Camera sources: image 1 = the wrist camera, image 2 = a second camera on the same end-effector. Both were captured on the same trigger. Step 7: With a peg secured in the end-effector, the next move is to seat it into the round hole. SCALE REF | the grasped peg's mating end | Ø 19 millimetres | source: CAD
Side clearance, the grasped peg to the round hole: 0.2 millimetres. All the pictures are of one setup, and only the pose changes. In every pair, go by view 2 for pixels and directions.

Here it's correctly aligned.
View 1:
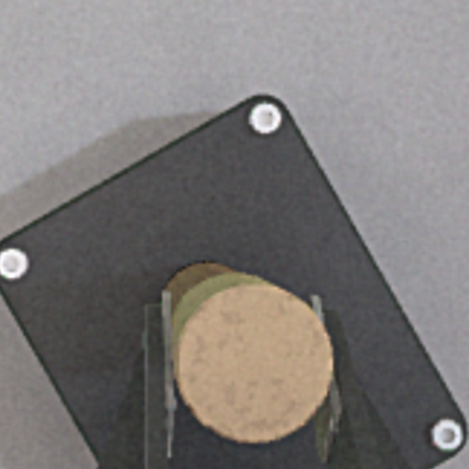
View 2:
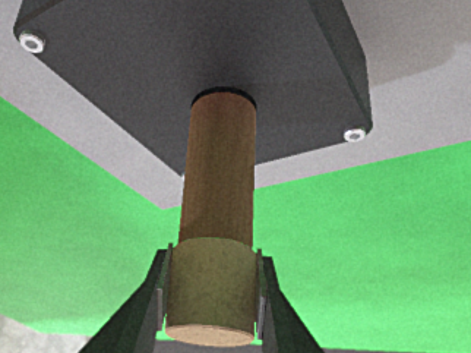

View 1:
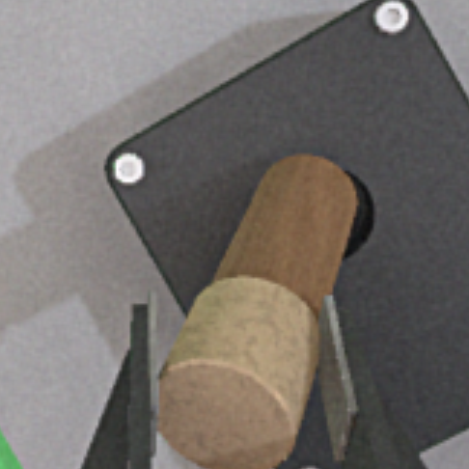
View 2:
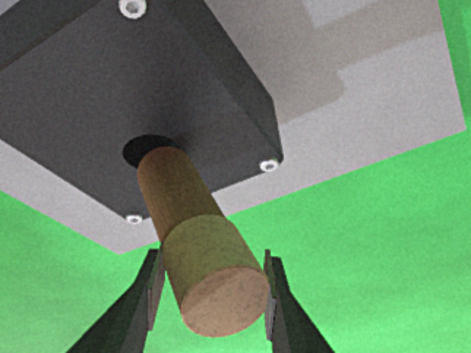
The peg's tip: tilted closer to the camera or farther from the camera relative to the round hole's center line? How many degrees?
farther, 26°
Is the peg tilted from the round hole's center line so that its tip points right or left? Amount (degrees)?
left, 11°

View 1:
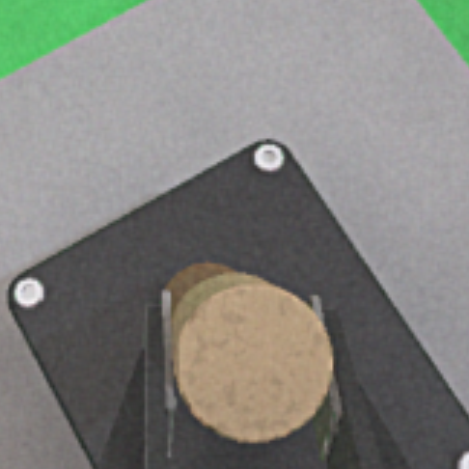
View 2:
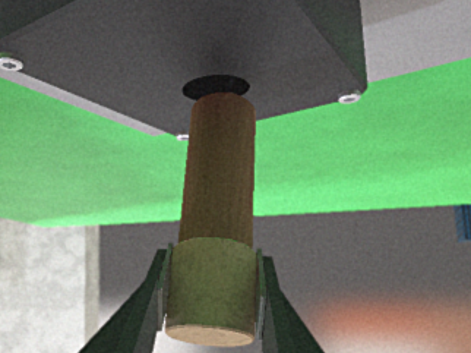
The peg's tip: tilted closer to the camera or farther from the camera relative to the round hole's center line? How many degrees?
farther, 18°
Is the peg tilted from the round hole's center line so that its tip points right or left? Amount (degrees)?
right, 5°

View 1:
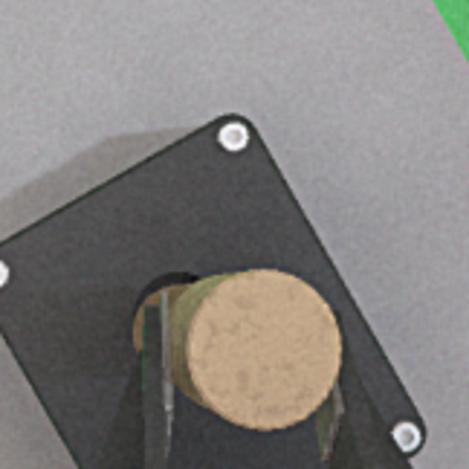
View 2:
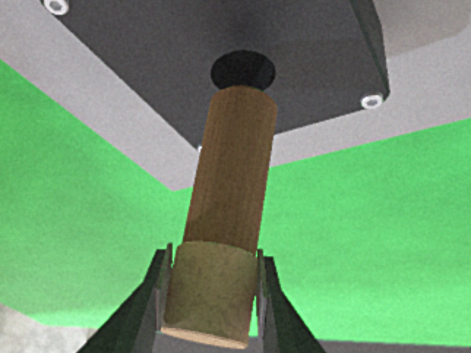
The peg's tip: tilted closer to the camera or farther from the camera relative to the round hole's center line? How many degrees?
closer, 6°
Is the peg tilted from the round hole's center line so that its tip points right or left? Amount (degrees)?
right, 6°

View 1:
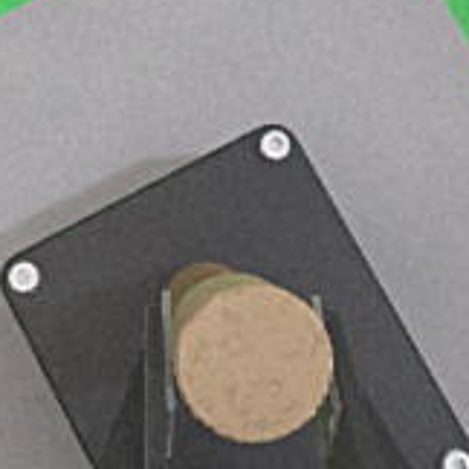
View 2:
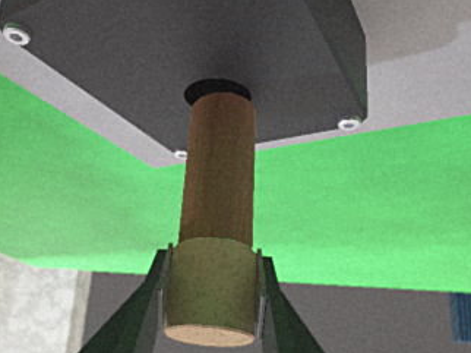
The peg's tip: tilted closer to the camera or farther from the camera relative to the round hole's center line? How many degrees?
farther, 9°
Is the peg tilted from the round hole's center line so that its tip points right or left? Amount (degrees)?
0°
